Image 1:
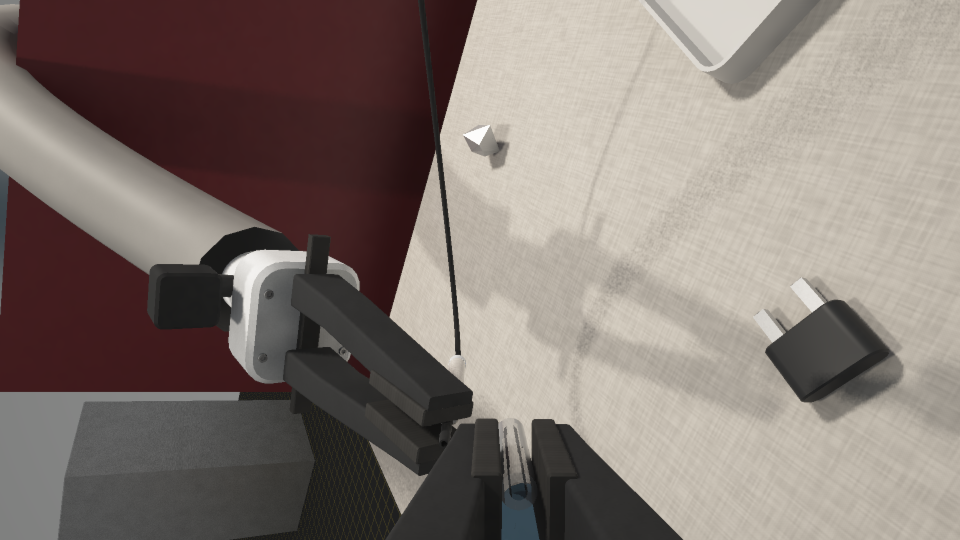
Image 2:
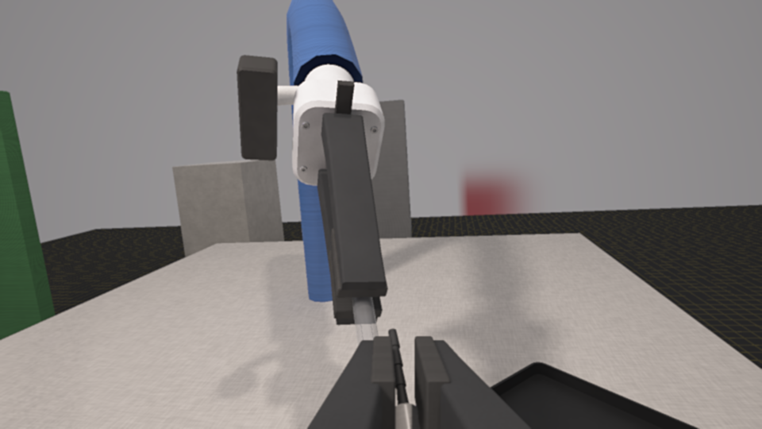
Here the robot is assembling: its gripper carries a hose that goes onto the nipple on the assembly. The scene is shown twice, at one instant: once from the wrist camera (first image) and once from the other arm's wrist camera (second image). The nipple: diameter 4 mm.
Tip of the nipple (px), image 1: (443, 443)
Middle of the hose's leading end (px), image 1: (510, 431)
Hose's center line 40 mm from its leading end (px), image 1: (517, 480)
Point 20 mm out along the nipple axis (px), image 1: (439, 469)
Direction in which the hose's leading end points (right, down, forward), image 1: [0.01, -0.01, 1.00]
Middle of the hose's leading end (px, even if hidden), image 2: (371, 360)
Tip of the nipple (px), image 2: (392, 331)
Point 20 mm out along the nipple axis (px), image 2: (386, 289)
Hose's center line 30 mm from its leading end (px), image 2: (362, 300)
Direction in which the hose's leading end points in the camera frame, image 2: [0.15, 0.66, -0.74]
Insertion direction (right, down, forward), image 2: [0.11, 0.64, -0.76]
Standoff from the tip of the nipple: 0.13 cm
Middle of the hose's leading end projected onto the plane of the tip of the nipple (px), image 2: (371, 363)
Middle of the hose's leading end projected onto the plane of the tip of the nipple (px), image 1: (510, 430)
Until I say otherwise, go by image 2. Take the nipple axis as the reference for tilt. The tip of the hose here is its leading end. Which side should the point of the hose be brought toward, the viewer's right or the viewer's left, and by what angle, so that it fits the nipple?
The viewer's left, 3°
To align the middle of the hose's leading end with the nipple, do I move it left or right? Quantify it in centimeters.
Right, 0.95 cm
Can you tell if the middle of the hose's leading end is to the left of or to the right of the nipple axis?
Left
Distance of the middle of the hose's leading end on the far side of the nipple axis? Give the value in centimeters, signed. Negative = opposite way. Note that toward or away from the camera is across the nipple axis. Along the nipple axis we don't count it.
2.03
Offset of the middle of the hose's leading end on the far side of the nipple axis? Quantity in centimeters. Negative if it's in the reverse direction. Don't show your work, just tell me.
2.03
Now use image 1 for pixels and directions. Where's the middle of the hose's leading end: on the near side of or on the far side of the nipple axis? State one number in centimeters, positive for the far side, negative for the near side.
-0.48
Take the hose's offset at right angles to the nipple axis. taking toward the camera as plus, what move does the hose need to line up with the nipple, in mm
-4.8 mm
